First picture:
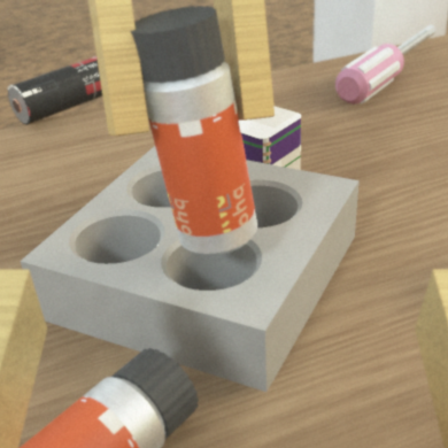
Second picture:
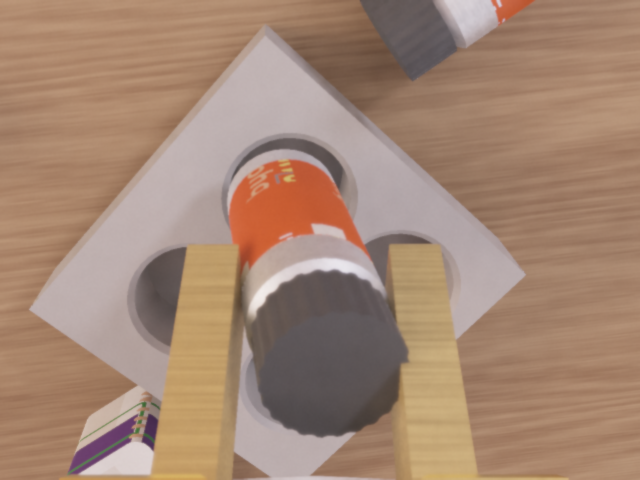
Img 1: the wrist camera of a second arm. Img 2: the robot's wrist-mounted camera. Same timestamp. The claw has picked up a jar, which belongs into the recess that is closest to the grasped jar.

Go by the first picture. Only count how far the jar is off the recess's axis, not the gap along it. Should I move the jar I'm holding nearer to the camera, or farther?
I should move it farther.
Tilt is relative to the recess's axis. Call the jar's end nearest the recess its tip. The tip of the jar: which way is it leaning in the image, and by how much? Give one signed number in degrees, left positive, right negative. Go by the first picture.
-7°
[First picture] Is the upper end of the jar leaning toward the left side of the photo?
Yes
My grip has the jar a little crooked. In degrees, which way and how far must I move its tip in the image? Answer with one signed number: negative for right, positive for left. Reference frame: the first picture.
7°
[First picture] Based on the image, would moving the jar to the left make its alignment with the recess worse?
No
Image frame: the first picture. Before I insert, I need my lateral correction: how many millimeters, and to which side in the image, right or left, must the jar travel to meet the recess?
3 mm, left
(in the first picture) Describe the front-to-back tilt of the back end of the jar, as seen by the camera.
Leaning away from the camera
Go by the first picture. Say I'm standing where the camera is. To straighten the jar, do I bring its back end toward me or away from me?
Toward
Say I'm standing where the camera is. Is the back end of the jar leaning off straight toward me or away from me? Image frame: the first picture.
Away
